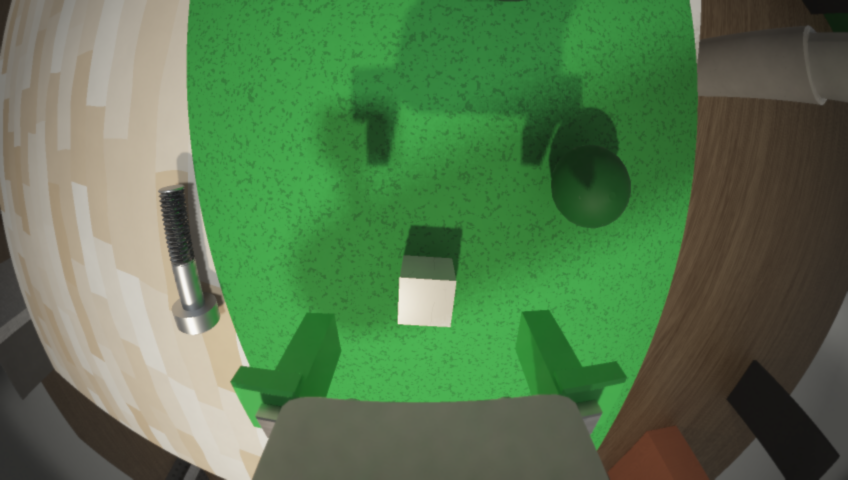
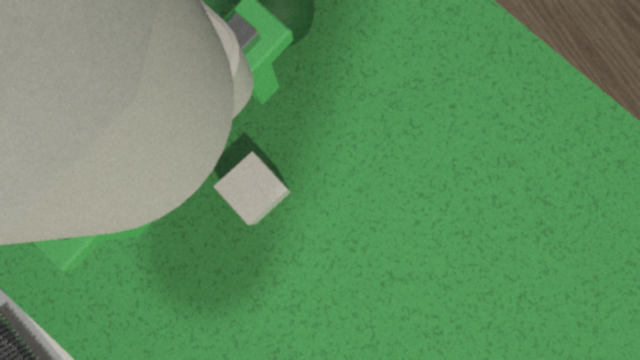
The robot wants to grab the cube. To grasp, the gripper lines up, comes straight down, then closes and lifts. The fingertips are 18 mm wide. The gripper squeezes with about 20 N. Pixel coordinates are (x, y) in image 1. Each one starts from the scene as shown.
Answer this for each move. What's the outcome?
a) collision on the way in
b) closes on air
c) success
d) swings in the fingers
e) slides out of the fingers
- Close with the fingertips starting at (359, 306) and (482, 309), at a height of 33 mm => b
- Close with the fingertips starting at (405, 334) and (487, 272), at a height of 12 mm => e
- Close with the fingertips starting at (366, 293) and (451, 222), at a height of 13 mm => e
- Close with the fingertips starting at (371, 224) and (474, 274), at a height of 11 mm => e
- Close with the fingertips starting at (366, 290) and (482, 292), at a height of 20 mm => c
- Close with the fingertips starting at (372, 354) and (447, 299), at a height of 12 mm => a
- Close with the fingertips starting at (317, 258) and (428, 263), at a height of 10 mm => a
